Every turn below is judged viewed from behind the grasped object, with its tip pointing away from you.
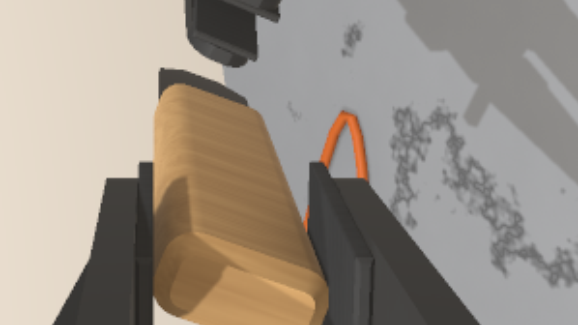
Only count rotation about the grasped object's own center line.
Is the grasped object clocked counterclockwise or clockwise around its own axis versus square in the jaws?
clockwise
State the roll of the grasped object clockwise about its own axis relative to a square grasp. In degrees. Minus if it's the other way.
20
